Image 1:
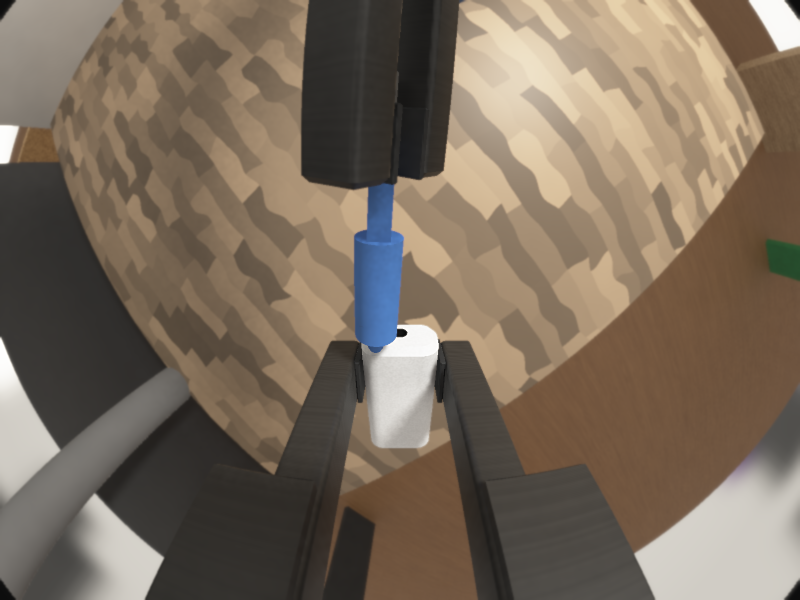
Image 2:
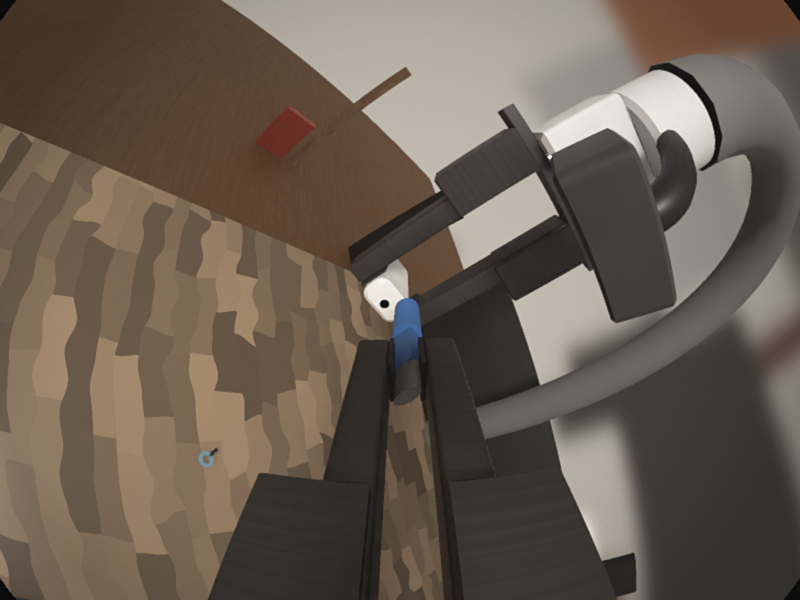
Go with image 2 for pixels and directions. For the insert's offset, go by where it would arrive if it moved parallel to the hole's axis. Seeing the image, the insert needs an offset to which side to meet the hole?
The left

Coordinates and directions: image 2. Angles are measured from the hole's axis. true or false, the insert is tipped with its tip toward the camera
false

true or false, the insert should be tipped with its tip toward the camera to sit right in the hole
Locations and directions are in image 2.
true
